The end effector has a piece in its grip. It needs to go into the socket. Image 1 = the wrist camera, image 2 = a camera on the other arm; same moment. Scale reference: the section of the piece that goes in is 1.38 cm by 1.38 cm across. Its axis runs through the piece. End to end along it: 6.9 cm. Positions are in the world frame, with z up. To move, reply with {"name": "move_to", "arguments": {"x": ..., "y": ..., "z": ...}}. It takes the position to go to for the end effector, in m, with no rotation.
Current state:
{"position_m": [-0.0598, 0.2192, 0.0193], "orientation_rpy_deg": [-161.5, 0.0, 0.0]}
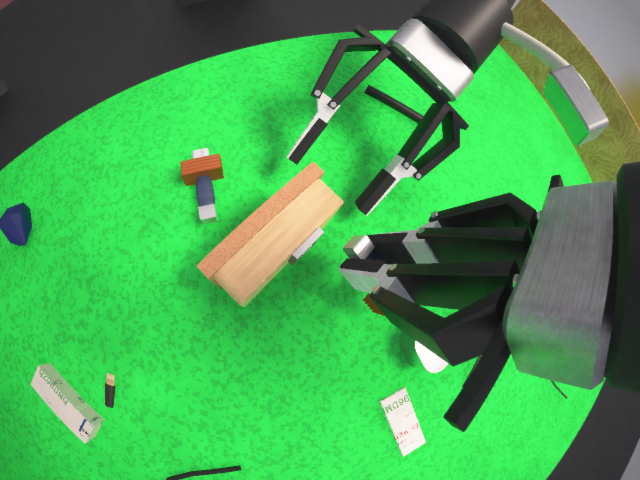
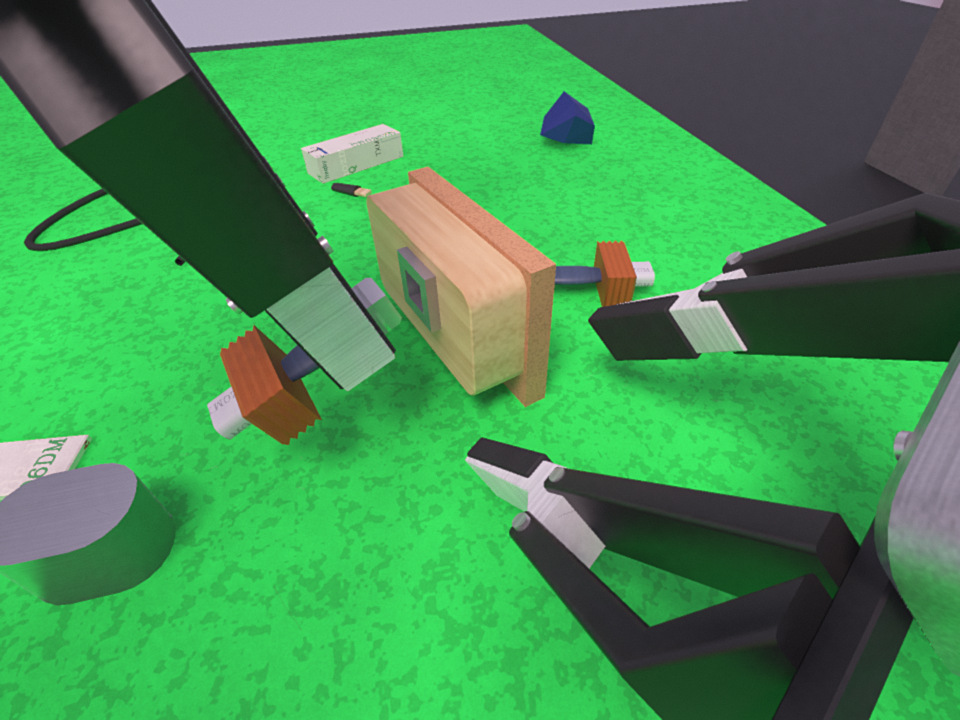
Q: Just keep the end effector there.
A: {"name": "move_to", "arguments": {"x": -0.0598, "y": 0.2192, "z": 0.0193}}
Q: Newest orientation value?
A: [-161.5, 0.0, 0.0]
